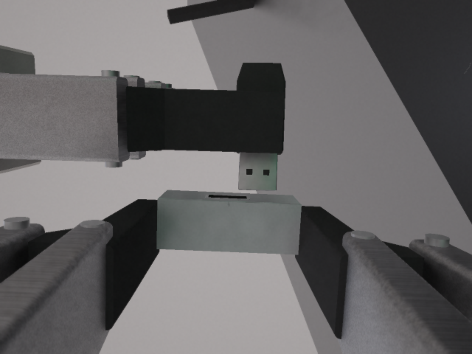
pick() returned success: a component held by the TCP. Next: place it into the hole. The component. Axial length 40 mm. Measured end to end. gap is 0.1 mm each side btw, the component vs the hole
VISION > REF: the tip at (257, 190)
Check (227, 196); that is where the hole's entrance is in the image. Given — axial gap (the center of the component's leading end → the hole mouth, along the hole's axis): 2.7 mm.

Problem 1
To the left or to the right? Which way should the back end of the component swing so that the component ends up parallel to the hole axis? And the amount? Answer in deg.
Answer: 0°
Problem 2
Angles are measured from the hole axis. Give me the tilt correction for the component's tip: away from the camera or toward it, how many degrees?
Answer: Away from the camera, 10°
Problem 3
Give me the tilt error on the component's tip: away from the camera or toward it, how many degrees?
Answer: Toward the camera, 10°
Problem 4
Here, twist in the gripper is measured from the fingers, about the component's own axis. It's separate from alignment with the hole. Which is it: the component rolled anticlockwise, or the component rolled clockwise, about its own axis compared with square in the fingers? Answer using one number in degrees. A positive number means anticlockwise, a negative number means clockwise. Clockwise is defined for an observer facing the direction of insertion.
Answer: 0
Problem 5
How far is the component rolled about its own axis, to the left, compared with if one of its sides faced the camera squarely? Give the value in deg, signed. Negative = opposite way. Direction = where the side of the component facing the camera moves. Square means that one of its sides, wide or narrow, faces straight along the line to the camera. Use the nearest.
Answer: 1
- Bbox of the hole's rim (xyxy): [208, 194, 247, 199]
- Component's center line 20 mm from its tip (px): (259, 127)
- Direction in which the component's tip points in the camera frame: [-0.04, 1.00, -0.04]
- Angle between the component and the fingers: 90°
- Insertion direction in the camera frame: [-0.04, 0.99, 0.13]
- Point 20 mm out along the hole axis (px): (230, 134)
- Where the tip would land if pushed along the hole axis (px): (256, 198)
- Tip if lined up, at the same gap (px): (228, 188)
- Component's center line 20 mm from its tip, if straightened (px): (260, 127)
